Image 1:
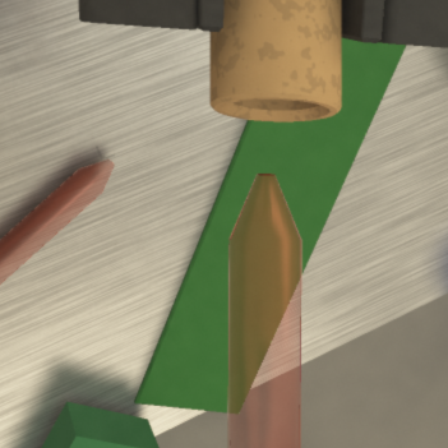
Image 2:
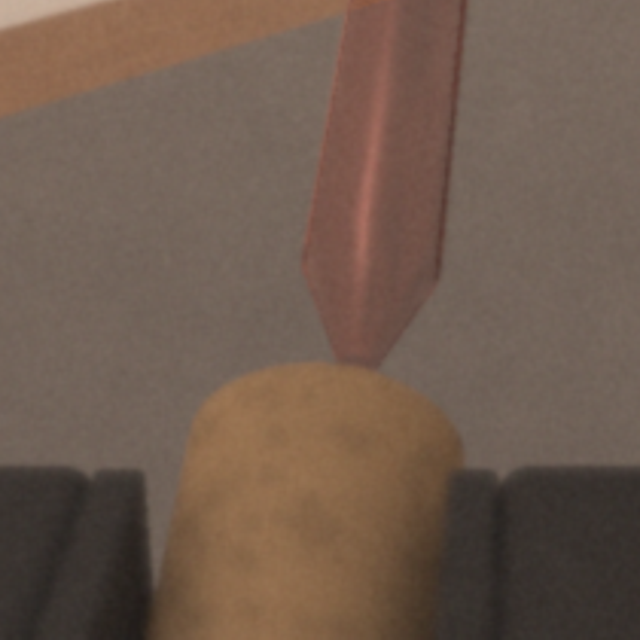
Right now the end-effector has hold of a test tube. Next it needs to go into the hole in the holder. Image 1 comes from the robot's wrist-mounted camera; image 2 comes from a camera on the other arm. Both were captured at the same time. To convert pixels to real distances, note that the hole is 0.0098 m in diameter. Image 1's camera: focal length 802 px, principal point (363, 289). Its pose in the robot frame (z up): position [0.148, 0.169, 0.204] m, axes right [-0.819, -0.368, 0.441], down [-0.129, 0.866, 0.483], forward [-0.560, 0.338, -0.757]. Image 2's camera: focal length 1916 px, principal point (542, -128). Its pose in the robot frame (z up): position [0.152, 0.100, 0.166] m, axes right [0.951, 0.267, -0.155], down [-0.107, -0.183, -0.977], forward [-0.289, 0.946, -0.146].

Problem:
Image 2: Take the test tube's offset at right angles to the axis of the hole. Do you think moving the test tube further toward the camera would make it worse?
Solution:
No

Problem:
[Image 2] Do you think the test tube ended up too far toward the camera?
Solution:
No

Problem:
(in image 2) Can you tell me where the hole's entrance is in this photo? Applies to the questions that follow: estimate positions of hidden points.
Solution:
(327, 447)

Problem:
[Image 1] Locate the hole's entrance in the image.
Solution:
(276, 110)

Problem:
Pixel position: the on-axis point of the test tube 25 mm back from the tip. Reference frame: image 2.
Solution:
(399, 62)

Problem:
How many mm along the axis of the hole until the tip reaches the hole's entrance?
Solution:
6.8 mm

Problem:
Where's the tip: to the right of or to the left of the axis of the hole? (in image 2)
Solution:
Right

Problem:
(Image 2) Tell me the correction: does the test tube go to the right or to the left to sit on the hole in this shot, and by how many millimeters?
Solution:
To the left, 1.0 millimeters

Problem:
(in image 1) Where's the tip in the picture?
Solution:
(266, 174)

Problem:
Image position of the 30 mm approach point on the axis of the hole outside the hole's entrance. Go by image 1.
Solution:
(275, 384)

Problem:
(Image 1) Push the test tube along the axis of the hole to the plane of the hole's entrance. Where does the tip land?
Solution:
(266, 113)

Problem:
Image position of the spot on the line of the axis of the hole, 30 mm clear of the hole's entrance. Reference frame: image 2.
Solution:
(383, 57)

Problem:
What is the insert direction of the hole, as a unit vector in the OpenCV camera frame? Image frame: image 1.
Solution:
[0.00, -1.00, -0.03]

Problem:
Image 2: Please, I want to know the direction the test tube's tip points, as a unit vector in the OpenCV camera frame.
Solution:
[-0.03, 0.59, -0.81]

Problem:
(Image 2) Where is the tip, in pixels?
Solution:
(357, 367)

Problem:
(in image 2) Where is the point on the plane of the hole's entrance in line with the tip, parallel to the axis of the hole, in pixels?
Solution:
(343, 471)
